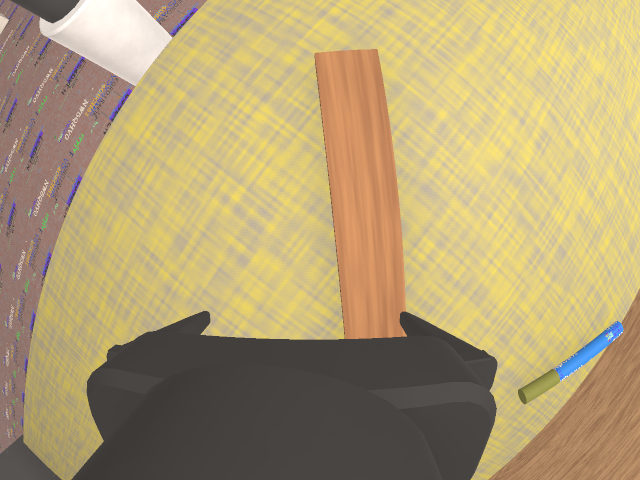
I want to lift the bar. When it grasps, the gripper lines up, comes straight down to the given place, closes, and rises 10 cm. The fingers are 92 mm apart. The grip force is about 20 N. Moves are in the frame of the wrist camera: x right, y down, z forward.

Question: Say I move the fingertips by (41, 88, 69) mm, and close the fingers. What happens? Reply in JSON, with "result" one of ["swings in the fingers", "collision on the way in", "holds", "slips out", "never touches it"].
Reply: {"result": "never touches it"}

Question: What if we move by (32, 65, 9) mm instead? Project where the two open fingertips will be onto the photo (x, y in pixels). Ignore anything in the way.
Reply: (280, 423) and (439, 415)

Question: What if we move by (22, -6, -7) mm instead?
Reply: (248, 310) and (448, 306)
